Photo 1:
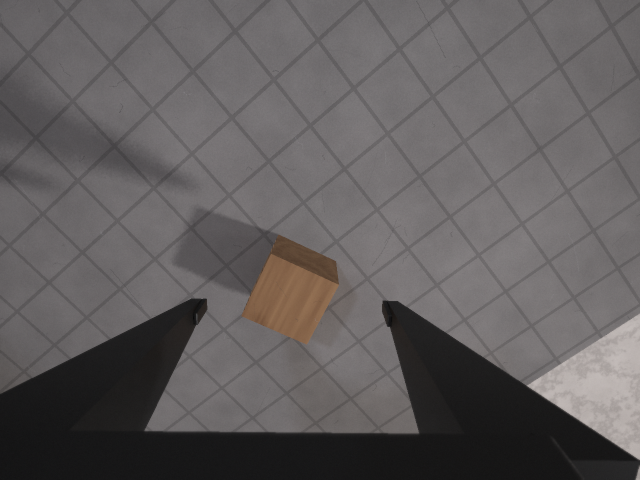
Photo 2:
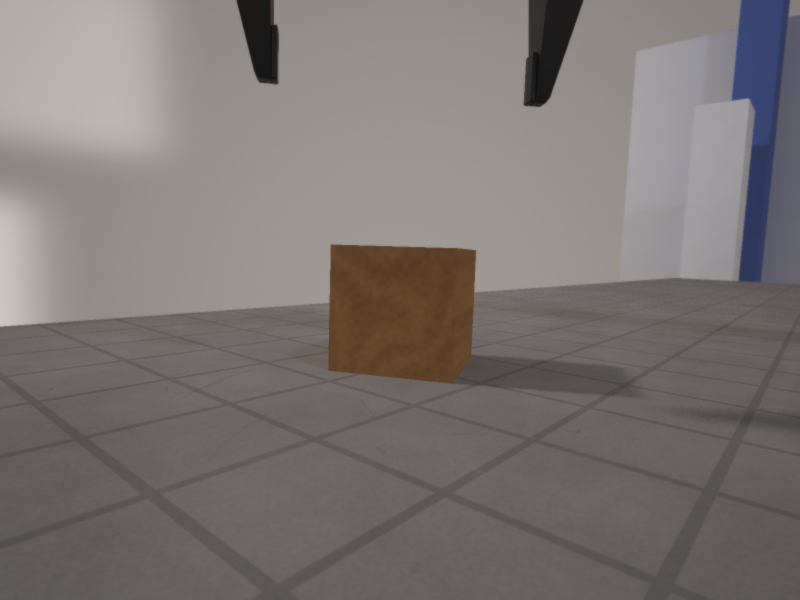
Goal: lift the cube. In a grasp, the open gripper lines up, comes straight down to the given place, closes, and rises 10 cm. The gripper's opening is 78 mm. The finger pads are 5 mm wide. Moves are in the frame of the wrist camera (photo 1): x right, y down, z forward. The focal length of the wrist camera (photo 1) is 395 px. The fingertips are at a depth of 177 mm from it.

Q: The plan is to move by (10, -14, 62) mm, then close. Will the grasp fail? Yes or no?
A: Yes

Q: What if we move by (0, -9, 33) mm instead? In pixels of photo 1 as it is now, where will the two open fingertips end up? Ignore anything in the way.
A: (224, 276) and (371, 278)

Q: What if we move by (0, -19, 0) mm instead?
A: (207, 261) and (381, 263)

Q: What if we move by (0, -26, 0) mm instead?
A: (207, 246) and (381, 248)

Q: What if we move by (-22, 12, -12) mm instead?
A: (146, 338) and (333, 340)

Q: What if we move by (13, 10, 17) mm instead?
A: (243, 317) and (402, 319)

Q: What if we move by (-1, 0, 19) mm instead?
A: (216, 297) and (373, 299)

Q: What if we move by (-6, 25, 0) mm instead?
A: (192, 359) and (367, 361)

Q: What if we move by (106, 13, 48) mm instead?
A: (418, 312) and (555, 314)
